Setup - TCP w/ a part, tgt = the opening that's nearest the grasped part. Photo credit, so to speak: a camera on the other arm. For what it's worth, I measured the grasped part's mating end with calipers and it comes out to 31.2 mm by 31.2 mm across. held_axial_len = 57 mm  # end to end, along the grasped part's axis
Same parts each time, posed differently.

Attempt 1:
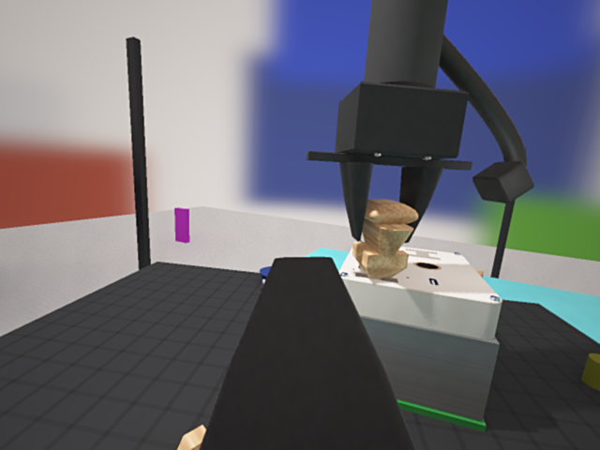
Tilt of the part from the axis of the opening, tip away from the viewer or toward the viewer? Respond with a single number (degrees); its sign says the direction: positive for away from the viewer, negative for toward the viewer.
3

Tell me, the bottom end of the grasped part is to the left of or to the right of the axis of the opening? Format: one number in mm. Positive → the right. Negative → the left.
0

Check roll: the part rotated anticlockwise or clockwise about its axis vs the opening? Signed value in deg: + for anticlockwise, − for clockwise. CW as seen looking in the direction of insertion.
27

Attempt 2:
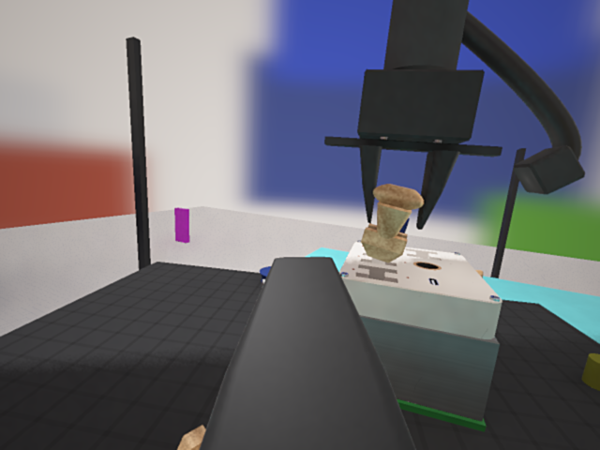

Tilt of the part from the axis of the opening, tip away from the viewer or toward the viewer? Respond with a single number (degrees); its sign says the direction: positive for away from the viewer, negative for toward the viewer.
0

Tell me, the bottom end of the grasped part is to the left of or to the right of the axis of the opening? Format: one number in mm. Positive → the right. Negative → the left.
0

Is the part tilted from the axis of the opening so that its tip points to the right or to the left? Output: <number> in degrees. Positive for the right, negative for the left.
-10

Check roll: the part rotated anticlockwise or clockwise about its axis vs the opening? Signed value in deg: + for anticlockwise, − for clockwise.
-3

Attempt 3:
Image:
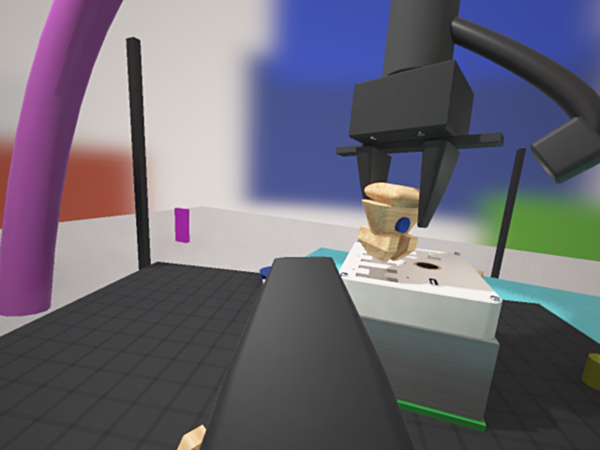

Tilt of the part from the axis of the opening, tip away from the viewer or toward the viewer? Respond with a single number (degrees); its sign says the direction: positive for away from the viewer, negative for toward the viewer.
0

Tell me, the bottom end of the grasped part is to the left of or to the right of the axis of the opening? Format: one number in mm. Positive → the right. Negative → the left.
3

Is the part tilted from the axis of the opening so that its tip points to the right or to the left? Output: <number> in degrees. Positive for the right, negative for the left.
-6

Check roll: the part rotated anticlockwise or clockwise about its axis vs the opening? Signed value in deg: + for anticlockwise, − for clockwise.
-41

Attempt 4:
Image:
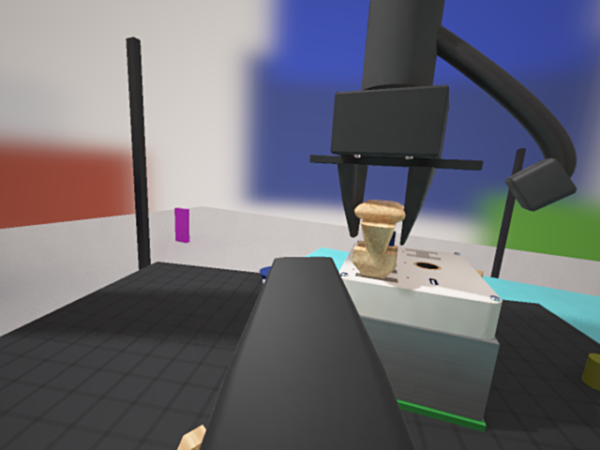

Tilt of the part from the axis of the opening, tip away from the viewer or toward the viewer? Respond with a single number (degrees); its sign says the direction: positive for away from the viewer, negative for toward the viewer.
0

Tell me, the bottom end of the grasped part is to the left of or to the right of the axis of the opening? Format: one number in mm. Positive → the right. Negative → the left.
-2

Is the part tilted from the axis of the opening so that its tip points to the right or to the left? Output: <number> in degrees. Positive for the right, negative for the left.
0

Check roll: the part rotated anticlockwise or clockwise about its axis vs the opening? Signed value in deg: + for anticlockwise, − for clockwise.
-2

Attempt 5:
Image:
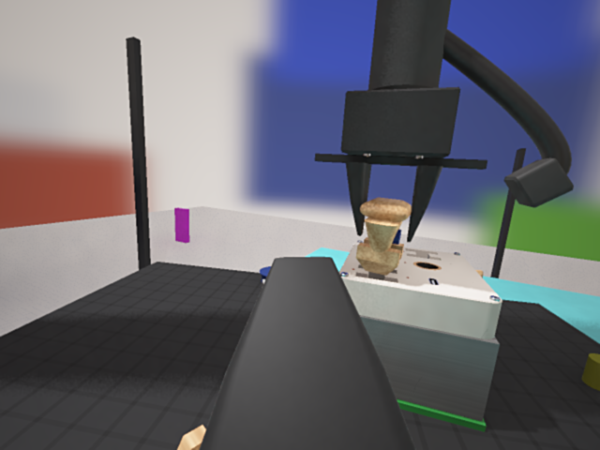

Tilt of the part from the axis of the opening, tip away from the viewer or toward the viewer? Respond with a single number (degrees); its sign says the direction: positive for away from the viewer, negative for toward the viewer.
1

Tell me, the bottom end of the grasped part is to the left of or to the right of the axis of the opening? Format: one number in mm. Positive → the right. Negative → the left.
0

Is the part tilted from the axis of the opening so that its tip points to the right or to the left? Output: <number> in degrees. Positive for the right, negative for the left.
-2

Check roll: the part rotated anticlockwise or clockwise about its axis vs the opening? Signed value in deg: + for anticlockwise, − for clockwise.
-8
